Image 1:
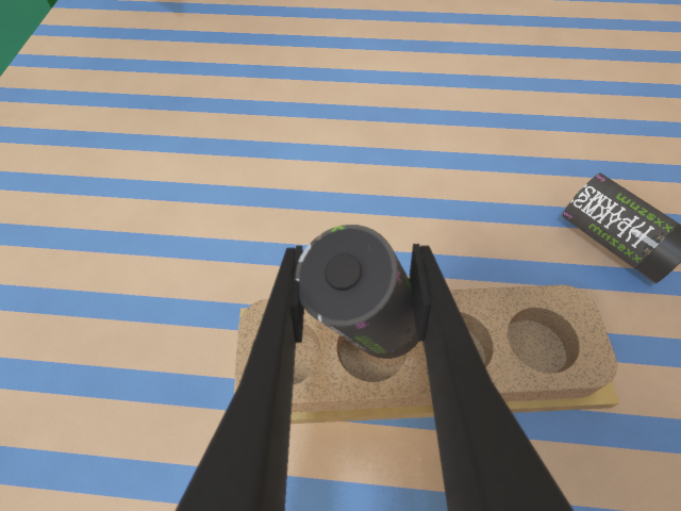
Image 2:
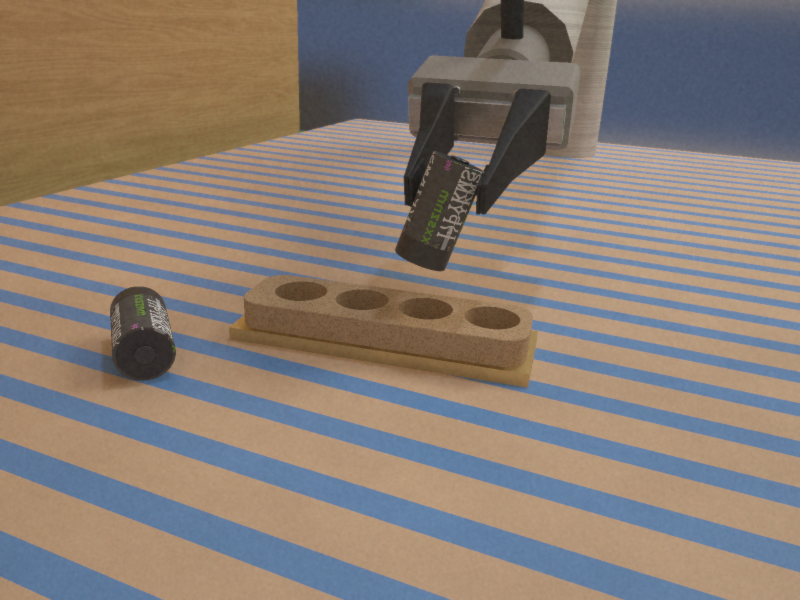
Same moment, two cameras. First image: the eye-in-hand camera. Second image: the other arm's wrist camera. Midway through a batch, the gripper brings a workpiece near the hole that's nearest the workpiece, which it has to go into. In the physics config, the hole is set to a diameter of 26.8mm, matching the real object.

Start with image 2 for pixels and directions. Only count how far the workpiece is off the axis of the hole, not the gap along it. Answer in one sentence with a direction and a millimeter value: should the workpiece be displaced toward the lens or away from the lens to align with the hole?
It should be displaced 0.8 mm toward the lens.
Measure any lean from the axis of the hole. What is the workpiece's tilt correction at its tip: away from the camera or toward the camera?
The tip needs 6° away from the camera.
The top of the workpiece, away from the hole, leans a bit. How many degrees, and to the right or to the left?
19° to the right
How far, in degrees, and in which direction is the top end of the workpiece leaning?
19° to the right
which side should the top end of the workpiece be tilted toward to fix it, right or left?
left
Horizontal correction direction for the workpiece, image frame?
right
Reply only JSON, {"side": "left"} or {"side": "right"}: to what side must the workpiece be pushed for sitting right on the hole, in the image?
{"side": "right"}
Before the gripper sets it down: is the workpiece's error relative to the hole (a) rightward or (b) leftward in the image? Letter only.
b
